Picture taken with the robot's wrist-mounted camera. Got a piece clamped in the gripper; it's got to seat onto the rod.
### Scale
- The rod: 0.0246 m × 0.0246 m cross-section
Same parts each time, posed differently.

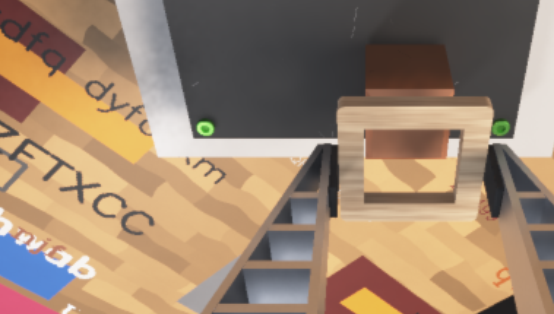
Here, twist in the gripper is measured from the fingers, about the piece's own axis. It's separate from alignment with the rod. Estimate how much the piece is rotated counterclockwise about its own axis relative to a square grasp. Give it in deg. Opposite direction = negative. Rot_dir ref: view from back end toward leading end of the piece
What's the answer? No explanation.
0.0
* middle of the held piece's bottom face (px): (410, 156)
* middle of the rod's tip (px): (408, 129)

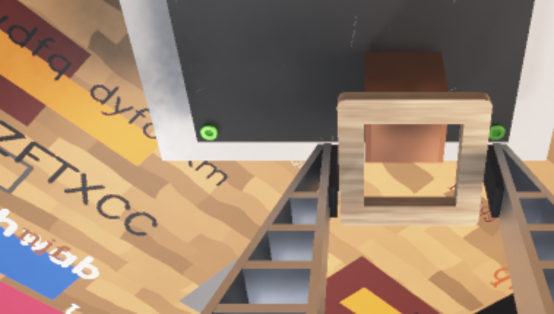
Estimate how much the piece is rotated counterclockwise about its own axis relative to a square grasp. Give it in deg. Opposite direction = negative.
0.0
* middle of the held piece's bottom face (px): (410, 157)
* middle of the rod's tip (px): (405, 134)
